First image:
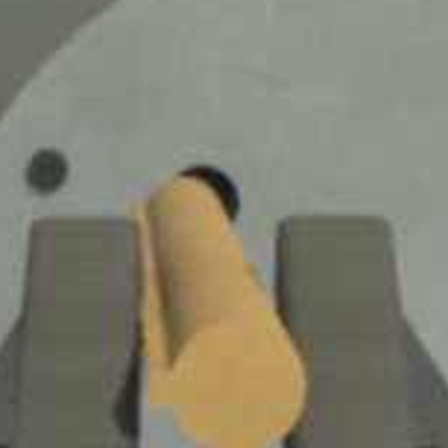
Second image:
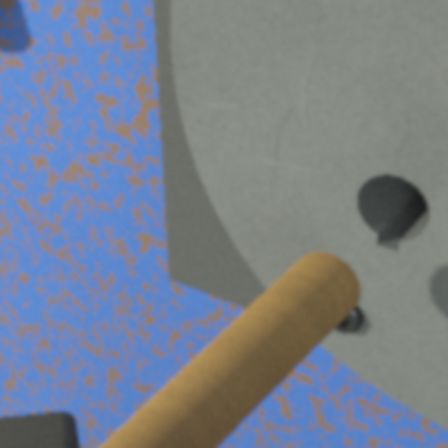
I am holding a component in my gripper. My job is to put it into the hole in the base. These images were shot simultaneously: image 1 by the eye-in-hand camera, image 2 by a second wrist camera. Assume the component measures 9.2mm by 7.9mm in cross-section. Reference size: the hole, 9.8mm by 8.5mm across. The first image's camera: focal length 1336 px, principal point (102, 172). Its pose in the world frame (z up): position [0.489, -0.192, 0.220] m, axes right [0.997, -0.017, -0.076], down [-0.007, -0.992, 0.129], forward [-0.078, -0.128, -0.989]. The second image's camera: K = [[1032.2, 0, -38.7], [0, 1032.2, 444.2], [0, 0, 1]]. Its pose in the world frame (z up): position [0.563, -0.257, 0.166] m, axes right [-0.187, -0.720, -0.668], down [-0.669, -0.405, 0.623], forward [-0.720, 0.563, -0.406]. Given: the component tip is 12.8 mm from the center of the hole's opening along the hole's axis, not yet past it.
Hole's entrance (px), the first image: (202, 202)
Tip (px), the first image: (182, 215)
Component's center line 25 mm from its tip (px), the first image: (197, 262)
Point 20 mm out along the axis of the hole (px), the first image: (201, 233)
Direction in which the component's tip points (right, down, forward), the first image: [0.01, -0.13, 0.99]
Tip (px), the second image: (326, 283)
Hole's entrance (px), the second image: (392, 208)
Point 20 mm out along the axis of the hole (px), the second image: (297, 309)
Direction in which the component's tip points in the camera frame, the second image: [0.68, -0.58, 0.46]
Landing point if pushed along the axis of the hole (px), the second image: (385, 221)
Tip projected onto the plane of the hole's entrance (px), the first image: (184, 197)
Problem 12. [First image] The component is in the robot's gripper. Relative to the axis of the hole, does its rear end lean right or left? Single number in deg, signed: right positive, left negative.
3.9
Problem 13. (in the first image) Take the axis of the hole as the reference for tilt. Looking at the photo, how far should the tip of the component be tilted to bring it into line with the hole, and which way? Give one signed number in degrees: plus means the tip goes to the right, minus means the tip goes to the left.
3.9°
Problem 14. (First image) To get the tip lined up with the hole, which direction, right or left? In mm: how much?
2 mm right
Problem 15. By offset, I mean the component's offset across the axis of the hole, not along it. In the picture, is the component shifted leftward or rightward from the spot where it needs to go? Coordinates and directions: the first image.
It's shifted leftward.
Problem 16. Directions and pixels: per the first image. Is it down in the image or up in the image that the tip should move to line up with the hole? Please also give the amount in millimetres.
1 mm down
